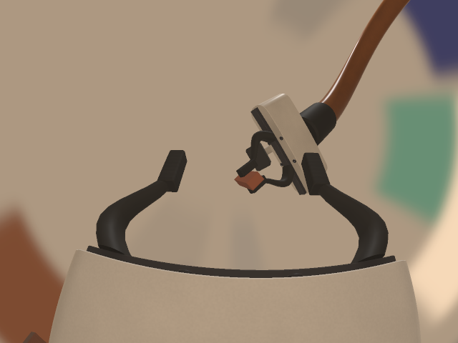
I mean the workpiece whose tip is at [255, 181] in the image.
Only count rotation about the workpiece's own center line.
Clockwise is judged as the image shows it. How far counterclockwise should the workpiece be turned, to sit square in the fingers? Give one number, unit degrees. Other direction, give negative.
-10.4
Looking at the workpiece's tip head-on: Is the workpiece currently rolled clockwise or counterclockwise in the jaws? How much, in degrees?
counterclockwise, 10.4°
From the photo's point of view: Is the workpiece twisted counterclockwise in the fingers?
yes
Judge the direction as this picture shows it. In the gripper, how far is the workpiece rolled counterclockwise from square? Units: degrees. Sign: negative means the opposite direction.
10.4
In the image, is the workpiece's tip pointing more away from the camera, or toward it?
toward
